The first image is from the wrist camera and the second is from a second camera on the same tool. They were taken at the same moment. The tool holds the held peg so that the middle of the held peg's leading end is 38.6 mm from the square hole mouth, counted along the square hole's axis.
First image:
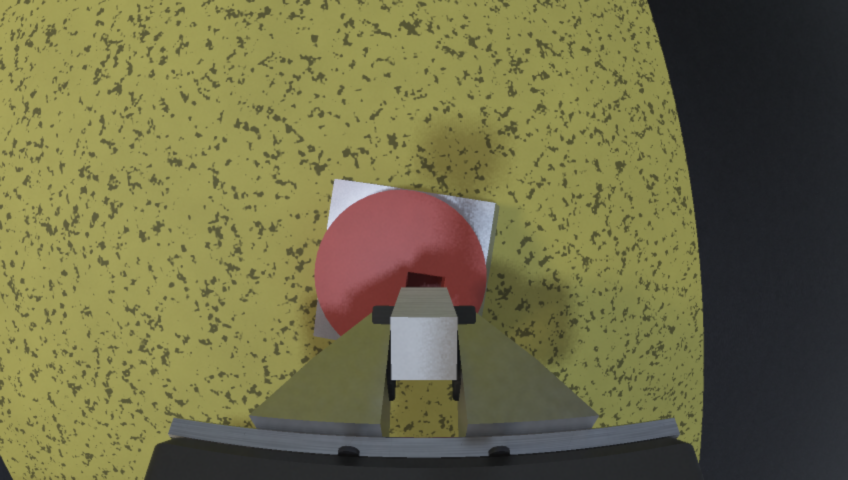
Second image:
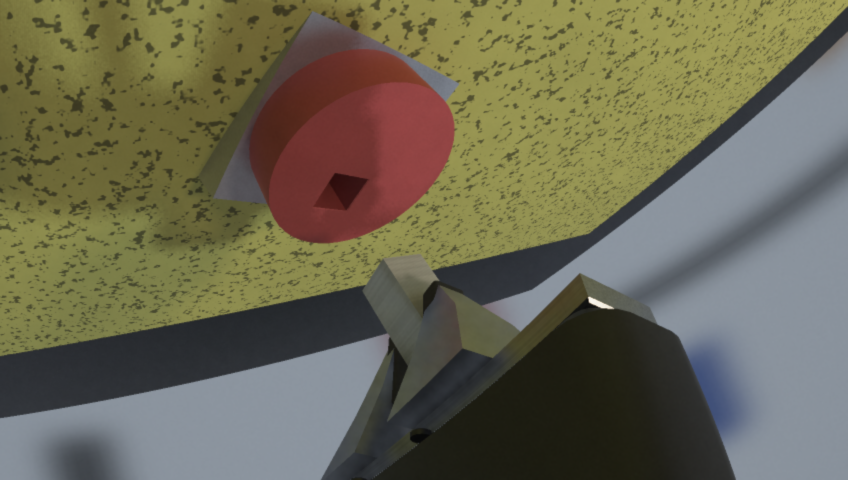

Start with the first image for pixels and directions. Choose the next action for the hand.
Roll the held peg 8.7° clockwise, as seen from its rear end. Then guide it straight in.
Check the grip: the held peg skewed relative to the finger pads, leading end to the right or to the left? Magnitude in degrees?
0.0°
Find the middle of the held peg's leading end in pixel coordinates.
[423, 309]
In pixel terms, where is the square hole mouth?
[423, 293]
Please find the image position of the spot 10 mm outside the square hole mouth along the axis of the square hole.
[423, 296]
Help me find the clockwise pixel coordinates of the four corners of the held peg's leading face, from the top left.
[401, 287], [446, 287], [446, 331], [401, 331]
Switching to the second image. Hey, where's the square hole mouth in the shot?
[341, 193]
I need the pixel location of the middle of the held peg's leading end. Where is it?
[391, 272]
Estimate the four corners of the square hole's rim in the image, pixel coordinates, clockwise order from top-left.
[335, 173], [368, 179], [346, 211], [313, 207]
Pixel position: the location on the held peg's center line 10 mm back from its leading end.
[406, 295]
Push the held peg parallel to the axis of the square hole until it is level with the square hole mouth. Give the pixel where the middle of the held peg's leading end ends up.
[341, 193]
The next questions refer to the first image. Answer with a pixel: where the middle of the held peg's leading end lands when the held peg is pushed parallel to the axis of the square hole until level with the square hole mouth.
[423, 292]
